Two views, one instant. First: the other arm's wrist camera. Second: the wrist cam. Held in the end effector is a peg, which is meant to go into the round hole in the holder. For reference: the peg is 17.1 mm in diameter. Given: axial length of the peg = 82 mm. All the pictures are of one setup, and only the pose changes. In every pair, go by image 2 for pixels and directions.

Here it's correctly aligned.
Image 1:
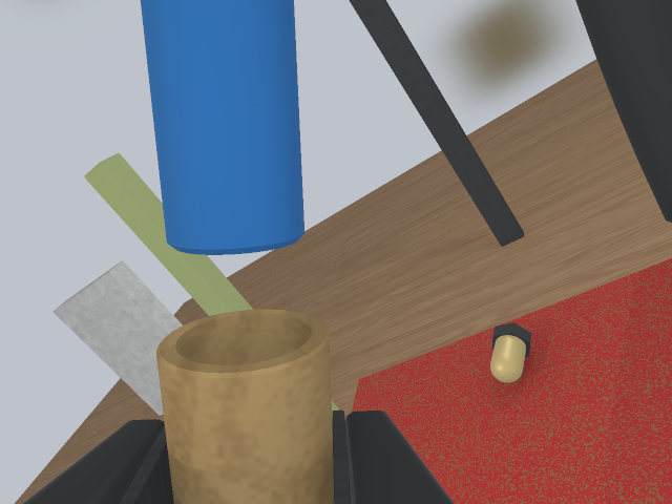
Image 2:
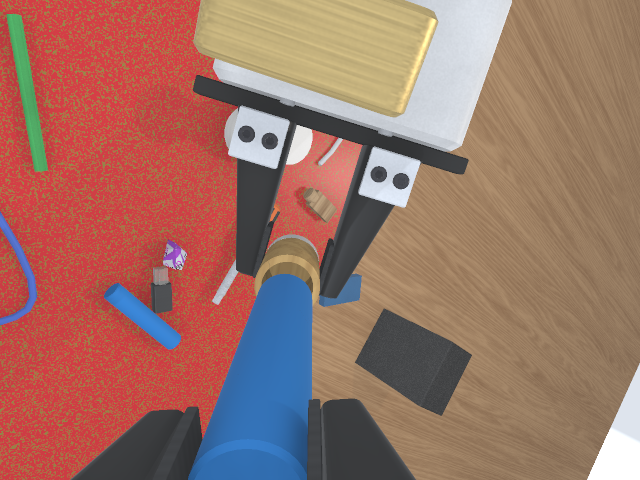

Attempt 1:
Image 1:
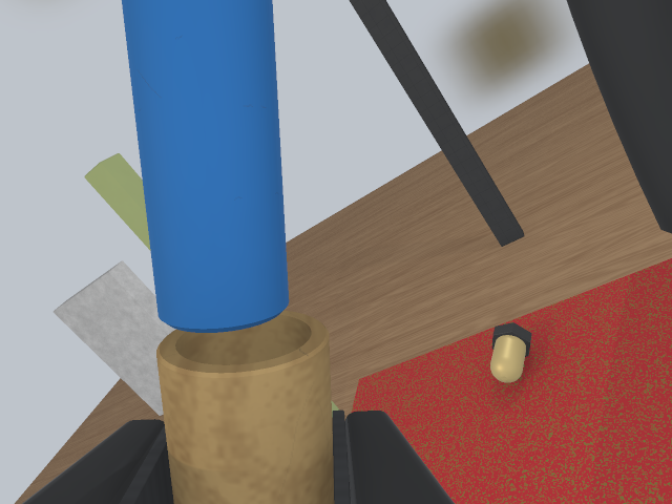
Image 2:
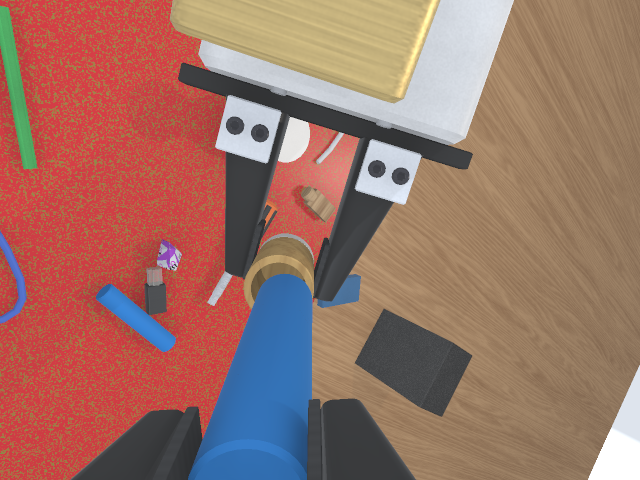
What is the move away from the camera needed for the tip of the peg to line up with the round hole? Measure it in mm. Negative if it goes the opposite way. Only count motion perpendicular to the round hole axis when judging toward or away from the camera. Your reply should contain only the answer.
-1.8
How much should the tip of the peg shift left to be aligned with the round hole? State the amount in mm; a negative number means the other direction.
2.5
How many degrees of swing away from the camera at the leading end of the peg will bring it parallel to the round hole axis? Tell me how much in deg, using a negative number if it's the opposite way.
0.0

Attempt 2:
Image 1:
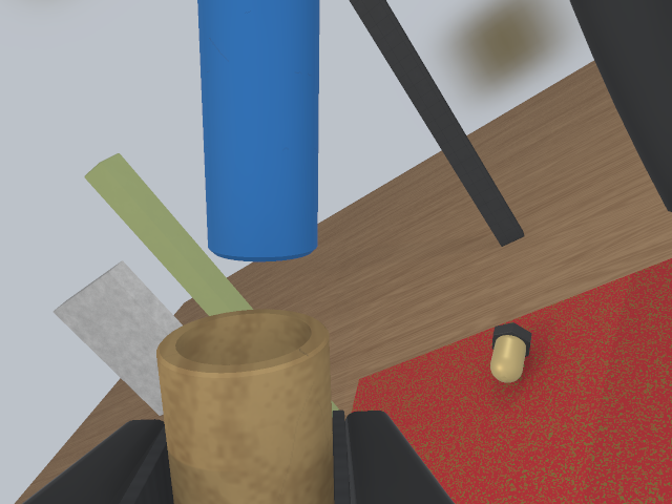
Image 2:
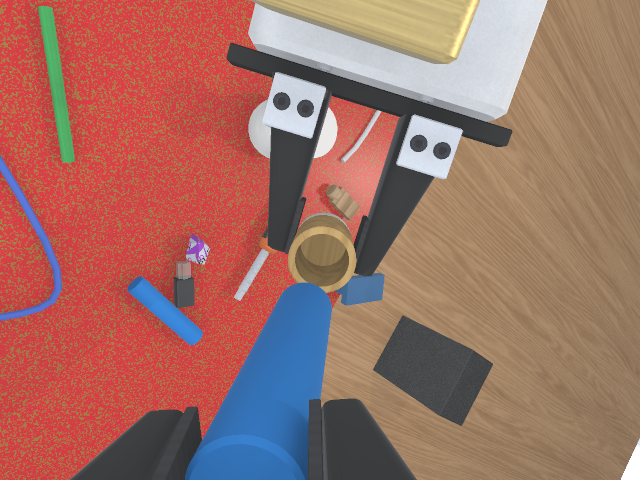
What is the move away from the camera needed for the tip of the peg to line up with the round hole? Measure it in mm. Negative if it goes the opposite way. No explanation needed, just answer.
-13.9
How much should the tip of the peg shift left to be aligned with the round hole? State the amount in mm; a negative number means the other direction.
-3.5
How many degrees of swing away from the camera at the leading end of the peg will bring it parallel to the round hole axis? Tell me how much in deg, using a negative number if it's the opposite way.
-0.9

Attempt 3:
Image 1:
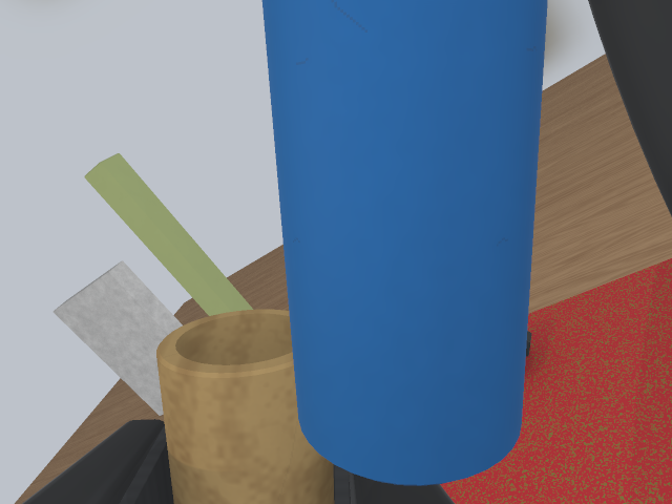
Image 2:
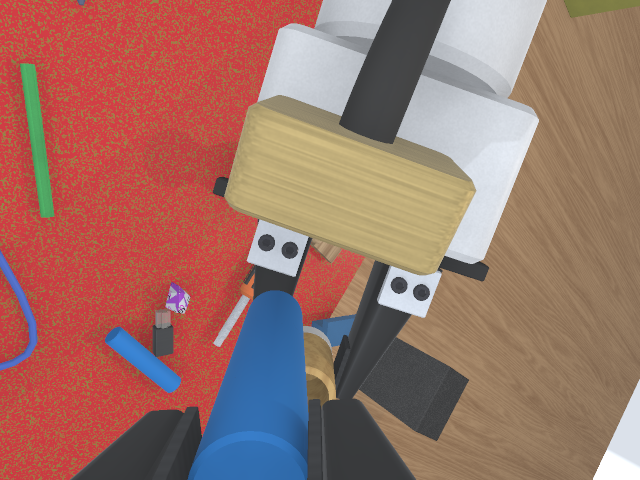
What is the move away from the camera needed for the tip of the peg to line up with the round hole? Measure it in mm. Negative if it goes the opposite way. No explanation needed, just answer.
28.4
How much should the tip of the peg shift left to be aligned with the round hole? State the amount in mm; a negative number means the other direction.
-12.0
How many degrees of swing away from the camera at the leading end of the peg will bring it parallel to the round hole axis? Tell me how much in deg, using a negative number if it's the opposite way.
-3.4
